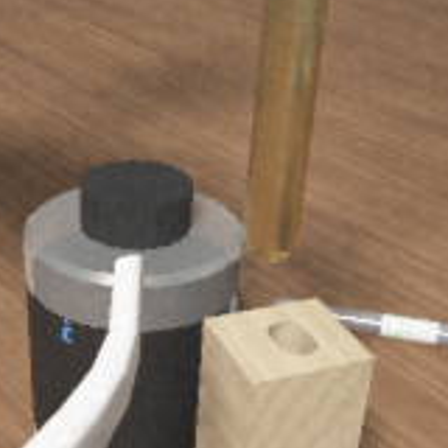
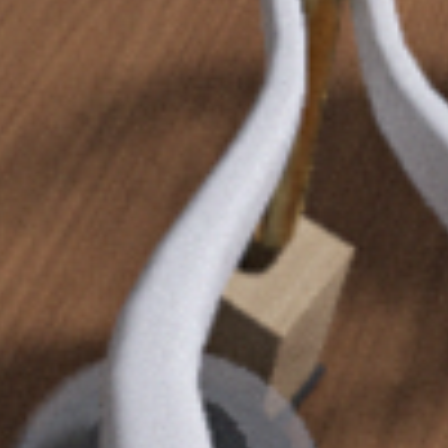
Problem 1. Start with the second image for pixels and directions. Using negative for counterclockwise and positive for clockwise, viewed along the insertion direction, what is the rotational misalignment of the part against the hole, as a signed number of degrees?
-26°
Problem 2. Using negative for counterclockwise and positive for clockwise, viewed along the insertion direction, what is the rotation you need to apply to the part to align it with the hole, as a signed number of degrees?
+26°
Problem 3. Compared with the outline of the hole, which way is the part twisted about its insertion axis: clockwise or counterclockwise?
It's twisted counterclockwise.
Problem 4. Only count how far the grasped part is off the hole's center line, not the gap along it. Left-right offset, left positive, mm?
-2 mm
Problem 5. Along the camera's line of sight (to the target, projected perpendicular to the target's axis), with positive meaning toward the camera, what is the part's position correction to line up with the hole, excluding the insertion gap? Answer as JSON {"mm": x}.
{"mm": -7}
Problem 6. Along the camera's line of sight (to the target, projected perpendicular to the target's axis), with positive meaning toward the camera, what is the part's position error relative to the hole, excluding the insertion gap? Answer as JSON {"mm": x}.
{"mm": 7}
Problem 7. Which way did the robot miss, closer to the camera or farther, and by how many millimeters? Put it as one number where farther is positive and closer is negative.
-7 mm
